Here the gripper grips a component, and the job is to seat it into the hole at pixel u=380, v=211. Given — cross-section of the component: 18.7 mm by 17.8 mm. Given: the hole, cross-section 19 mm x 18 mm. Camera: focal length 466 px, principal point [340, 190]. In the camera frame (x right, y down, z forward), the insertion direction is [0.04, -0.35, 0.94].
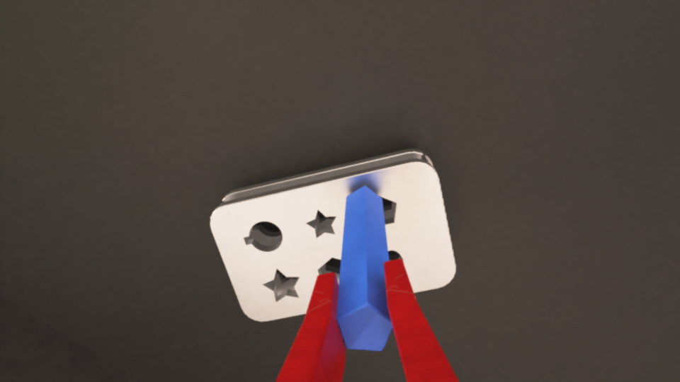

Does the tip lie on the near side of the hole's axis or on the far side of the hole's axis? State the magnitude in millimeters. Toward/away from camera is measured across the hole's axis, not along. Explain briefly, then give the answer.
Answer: Tip at [363, 202], hole at [380, 211]
Gap along the axis ≈ 5.8 mm
Pushed straight in, it lands at [363, 198]
Its miss has a component of 14.2 px to the near side
Scale that way ≈ 1.72 px/mm
Offset = 14.2 / 1.72 = 8.3 mm
So: 8.3 mm to the near side

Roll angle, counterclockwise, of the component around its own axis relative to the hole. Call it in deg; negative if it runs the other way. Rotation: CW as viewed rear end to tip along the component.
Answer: -17

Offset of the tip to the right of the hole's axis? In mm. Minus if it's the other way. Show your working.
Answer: Tip at [363, 202], hole at [380, 211]
Gap along the axis ≈ 5.8 mm
Pushed straight in, it lands at [363, 198]
Its miss has a component of 16.1 px left
Scale that way ≈ 1.86 px/mm
Offset = 16.1 / 1.86 = 8.7 mm
So: -8.7

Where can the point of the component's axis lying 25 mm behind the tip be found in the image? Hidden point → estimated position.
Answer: [364, 222]

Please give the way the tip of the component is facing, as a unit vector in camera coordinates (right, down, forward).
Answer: [0.04, -0.35, 0.94]

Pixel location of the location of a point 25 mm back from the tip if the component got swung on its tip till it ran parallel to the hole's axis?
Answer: [364, 222]
